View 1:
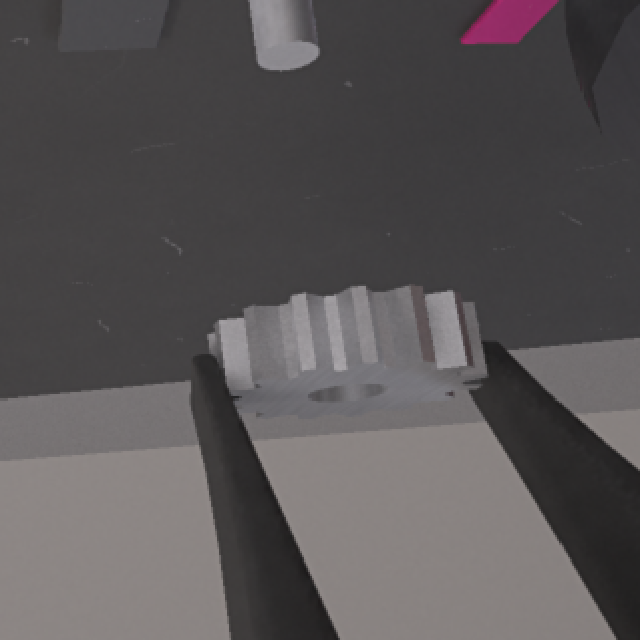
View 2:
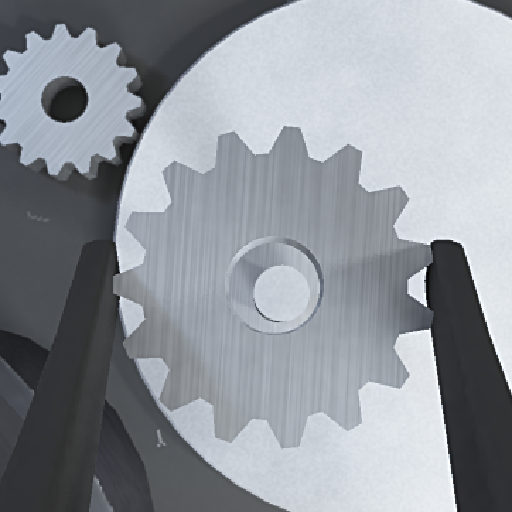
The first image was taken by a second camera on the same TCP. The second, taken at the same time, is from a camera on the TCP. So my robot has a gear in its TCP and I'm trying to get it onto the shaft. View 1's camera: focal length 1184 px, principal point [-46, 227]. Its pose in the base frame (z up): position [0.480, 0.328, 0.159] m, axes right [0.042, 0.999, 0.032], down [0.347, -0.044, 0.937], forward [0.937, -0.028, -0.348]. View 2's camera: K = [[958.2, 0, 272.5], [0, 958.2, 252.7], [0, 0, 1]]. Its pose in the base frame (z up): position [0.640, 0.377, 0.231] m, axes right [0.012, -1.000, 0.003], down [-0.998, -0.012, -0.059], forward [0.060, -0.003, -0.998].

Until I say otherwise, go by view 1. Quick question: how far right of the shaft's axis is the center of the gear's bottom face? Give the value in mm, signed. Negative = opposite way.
1.4

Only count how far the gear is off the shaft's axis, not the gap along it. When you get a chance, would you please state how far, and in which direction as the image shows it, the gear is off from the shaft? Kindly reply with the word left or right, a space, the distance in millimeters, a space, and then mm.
right 1.4 mm
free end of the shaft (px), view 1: [288, 56]
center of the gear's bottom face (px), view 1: [337, 323]
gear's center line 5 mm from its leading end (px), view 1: [342, 358]
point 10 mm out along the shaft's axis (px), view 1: [296, 115]
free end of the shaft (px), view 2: [281, 293]
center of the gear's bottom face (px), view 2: [274, 287]
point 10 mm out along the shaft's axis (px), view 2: [282, 292]
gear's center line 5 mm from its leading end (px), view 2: [274, 286]
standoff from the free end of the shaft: 42.3 mm
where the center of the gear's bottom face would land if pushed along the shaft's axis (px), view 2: [273, 293]
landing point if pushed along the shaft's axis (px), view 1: [297, 55]
